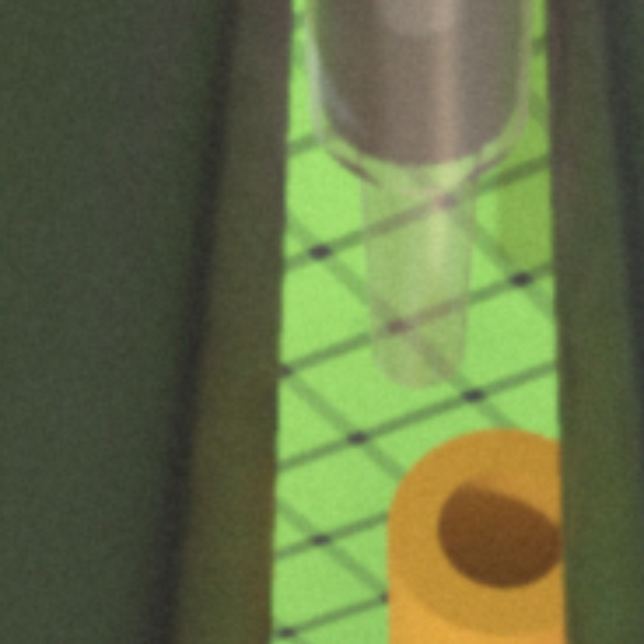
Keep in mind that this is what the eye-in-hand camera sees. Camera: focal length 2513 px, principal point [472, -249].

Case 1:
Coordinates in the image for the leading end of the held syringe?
[418, 349]

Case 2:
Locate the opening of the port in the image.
[503, 528]

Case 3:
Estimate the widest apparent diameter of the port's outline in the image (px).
132

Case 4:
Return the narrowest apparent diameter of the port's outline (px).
117

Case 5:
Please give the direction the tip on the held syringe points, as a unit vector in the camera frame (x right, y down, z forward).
[-0.02, 0.73, 0.68]

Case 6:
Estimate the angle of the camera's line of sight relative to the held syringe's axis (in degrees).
33.7

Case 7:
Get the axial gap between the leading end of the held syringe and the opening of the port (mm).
7.8

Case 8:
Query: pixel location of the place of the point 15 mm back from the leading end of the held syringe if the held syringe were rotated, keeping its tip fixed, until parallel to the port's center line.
[418, 162]

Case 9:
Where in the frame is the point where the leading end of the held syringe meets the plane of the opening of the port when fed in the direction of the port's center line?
[418, 435]

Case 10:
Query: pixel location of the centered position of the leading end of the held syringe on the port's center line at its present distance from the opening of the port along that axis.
[507, 444]

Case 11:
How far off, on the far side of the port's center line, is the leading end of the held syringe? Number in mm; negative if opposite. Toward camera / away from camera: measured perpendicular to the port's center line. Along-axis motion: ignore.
5.5

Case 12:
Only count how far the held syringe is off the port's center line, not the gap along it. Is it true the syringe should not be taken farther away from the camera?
Yes

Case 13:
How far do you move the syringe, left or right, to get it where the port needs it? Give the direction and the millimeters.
4.6 mm right

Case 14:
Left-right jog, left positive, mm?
-4.6 mm

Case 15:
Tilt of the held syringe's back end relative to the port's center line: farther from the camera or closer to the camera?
closer

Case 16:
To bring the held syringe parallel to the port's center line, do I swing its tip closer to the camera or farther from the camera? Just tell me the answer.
closer

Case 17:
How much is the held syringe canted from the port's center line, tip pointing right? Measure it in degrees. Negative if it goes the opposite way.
-0.1

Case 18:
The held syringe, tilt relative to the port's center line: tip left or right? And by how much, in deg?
0.1° left
